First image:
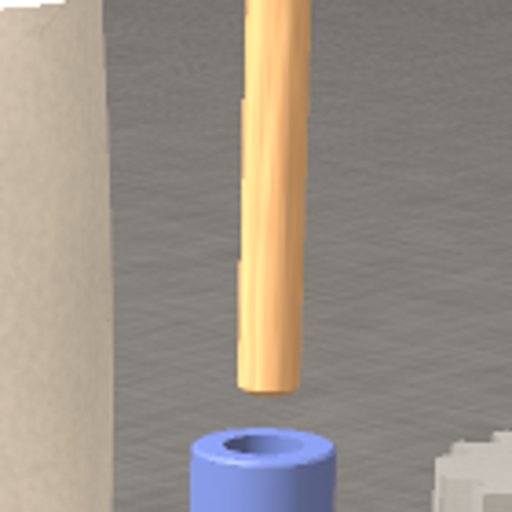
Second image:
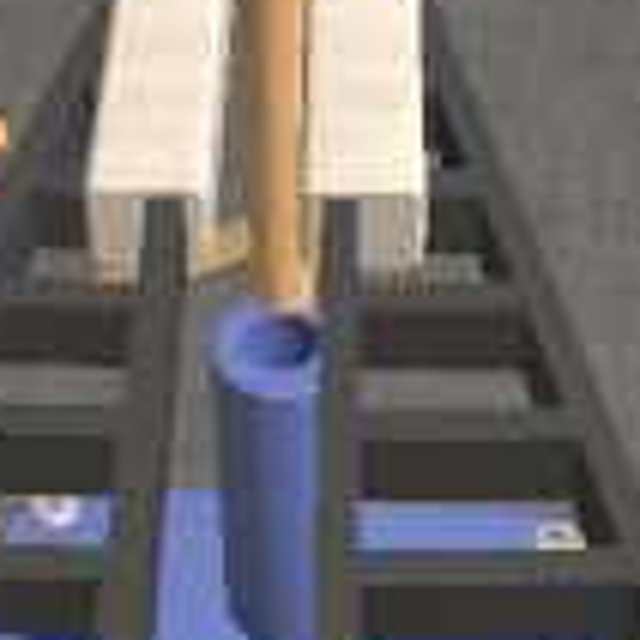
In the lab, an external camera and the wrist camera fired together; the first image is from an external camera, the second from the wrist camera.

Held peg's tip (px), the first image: (268, 391)
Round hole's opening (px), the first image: (263, 444)
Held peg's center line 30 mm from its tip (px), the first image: (276, 94)
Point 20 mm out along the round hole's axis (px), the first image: (267, 251)
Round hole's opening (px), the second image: (281, 341)
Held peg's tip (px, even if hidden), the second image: (283, 297)
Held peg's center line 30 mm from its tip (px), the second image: (277, 66)
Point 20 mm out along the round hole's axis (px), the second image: (276, 199)
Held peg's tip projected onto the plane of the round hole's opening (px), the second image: (284, 336)
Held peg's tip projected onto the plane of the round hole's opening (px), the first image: (267, 446)
